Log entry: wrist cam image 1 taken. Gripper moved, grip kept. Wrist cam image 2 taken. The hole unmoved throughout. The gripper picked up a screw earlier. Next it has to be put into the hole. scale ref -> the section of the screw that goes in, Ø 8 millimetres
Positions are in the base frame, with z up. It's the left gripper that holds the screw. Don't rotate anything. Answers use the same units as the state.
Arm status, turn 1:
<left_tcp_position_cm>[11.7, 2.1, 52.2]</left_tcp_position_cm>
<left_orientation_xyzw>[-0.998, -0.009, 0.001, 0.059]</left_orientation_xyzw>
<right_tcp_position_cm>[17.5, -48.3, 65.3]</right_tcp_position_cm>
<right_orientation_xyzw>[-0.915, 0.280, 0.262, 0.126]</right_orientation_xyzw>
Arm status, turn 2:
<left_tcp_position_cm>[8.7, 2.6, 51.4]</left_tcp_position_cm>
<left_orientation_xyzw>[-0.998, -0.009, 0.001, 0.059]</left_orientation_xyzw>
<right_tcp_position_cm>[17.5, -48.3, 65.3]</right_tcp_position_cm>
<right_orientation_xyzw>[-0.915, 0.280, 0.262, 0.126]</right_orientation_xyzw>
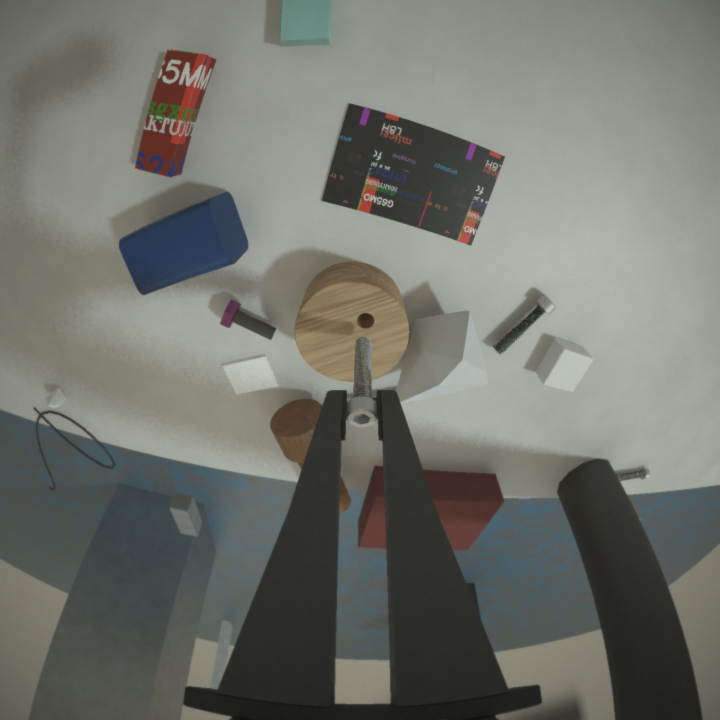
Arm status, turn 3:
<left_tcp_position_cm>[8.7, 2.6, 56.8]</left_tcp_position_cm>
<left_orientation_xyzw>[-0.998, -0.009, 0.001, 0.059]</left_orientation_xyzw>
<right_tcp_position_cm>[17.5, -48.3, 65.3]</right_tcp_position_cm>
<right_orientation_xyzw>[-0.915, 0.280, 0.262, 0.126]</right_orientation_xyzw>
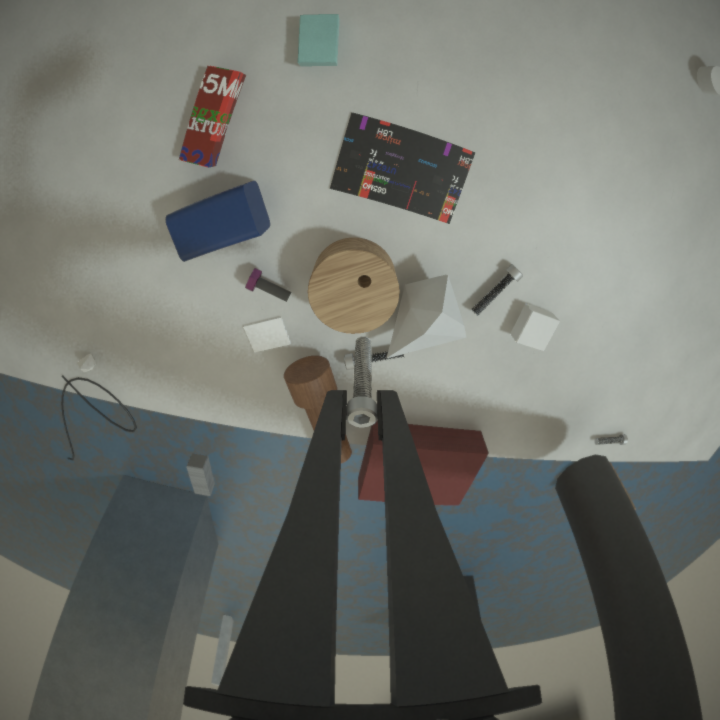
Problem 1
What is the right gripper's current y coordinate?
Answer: -48.3 cm
